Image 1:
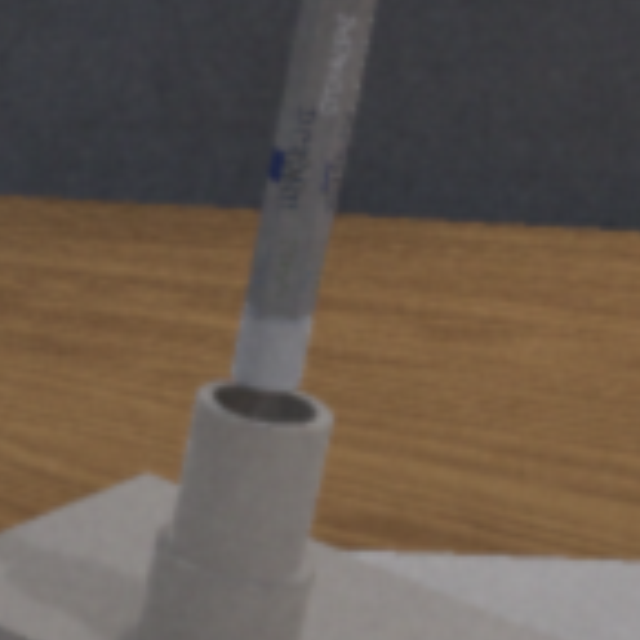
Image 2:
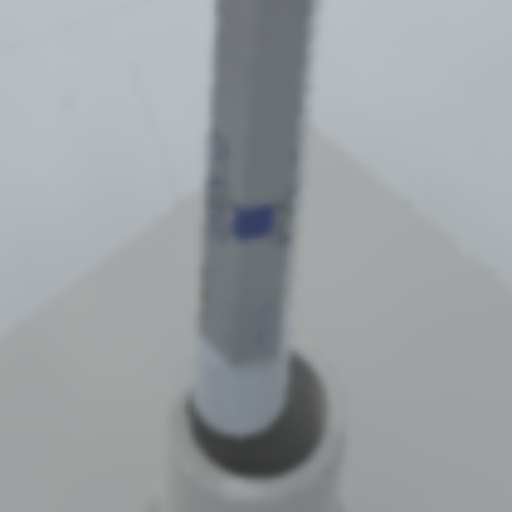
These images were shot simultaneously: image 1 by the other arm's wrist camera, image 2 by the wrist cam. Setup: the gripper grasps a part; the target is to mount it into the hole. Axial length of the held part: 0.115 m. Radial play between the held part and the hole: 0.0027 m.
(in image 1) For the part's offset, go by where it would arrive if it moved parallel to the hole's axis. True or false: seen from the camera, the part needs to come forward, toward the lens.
True

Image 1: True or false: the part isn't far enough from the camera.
False

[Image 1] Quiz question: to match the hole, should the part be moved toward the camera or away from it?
Toward it
